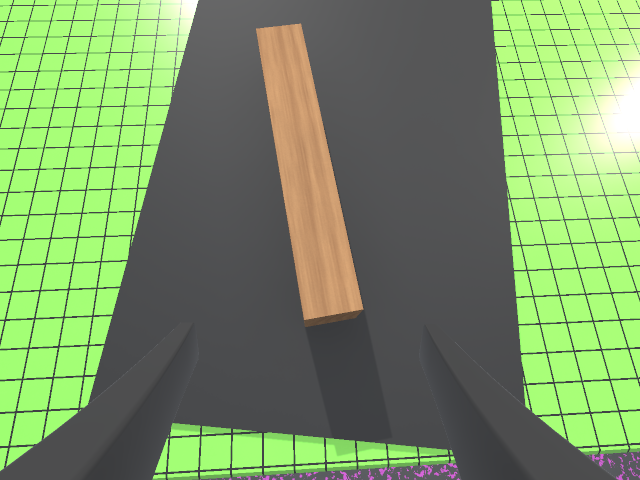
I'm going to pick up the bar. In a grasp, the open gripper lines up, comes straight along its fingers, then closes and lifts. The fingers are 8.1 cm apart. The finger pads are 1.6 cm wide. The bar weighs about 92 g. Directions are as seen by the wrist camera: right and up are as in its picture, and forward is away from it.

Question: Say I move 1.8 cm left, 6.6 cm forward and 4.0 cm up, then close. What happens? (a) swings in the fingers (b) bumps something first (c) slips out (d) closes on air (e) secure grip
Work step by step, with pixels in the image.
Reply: Open fingertips: [203, 233] and [353, 235]
Their height above the table: 1.5 cm
Way in: clear.
The fingers overlap it by 2.8 cm from their tips.
Width at the pads: 2.8 cm
Once gripped, the pads press on it head-on.
Weight: about 92 g
Center of mass: [302, 164]
The pads can hold that.
Answer: e

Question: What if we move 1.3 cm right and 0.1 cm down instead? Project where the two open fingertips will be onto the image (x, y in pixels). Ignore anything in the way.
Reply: [233, 343] and [456, 344]
